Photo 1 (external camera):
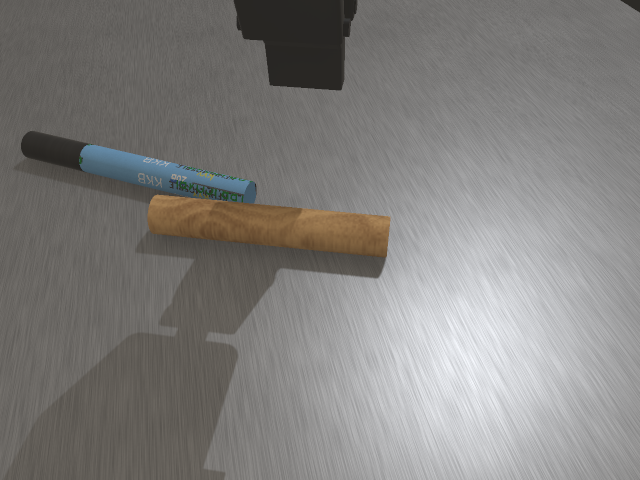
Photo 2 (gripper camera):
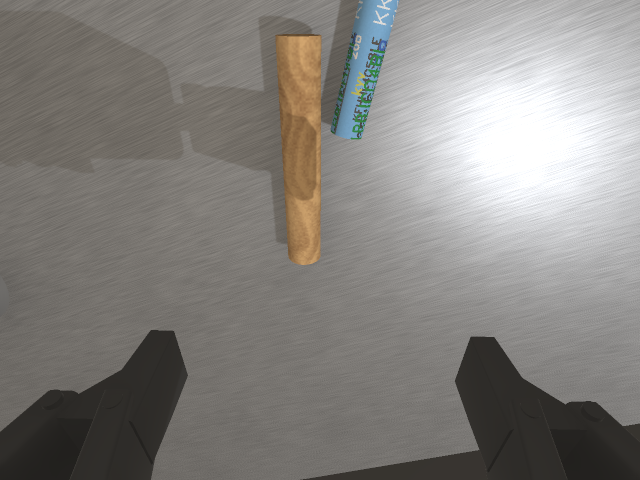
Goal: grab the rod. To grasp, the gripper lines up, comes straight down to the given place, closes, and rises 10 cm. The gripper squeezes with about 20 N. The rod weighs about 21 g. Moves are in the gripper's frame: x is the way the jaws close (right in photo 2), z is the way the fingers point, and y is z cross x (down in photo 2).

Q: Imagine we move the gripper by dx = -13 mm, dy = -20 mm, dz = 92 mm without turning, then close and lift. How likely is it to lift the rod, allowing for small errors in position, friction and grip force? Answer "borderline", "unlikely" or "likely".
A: borderline

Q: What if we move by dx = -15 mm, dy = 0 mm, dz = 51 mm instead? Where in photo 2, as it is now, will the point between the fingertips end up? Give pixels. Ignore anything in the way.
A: [288, 262]

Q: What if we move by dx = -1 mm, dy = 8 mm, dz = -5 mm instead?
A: [318, 386]

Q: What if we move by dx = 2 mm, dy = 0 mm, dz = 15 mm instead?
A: [328, 323]

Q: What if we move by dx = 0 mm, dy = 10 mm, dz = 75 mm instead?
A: [323, 249]

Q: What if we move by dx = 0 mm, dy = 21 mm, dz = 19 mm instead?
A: [321, 351]

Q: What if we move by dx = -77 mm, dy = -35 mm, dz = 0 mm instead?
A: [37, 266]

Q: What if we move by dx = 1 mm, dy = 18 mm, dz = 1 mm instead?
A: [322, 387]

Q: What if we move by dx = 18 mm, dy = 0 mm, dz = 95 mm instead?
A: [356, 215]
